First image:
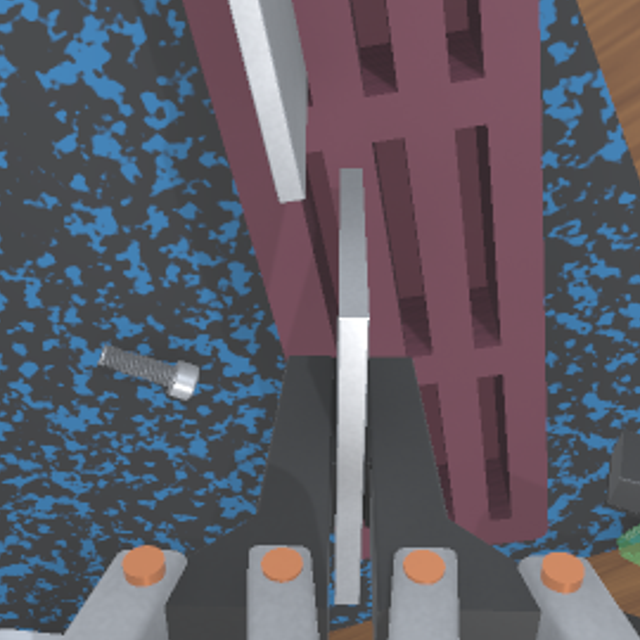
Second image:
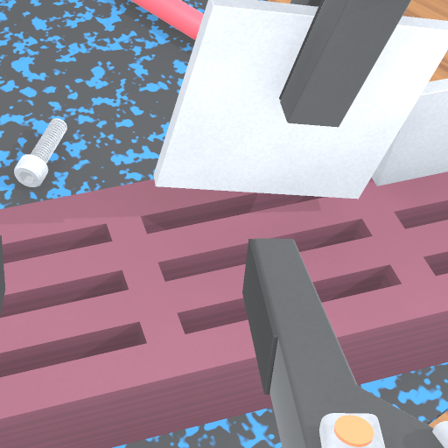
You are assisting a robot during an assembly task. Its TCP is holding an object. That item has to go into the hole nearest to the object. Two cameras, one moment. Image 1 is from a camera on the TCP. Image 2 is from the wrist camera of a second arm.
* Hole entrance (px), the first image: x=332, y=269
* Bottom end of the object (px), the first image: x=348, y=296
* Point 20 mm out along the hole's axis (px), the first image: x=333, y=338
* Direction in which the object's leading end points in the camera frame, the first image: [0.01, -0.51, 0.86]
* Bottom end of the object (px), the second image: x=257, y=187
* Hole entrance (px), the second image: x=244, y=204
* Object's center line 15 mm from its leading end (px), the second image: x=277, y=142
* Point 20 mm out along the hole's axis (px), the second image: x=256, y=149
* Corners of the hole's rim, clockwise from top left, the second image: x=140, y=216, x=336, y=176, x=346, y=192, x=147, y=234
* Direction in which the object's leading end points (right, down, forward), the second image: [-0.18, 0.68, 0.72]
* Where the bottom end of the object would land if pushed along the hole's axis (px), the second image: x=251, y=213
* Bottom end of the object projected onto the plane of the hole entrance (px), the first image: x=347, y=265
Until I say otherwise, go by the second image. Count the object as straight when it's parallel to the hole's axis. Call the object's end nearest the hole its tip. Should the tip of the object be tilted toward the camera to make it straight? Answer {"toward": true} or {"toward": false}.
{"toward": false}
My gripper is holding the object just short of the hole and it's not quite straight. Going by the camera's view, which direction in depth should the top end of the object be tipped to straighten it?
Toward the camera
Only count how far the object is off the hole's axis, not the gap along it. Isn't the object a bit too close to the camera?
Yes
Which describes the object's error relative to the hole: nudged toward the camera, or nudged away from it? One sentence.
It's nudged toward the camera.
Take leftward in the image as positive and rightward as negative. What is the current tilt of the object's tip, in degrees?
9°
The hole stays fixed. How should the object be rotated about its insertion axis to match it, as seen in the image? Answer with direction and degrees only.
counterclockwise 10 degrees
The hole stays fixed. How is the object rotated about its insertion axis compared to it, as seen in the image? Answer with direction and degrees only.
clockwise 10 degrees
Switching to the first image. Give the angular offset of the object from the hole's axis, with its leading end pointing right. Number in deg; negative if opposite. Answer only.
1
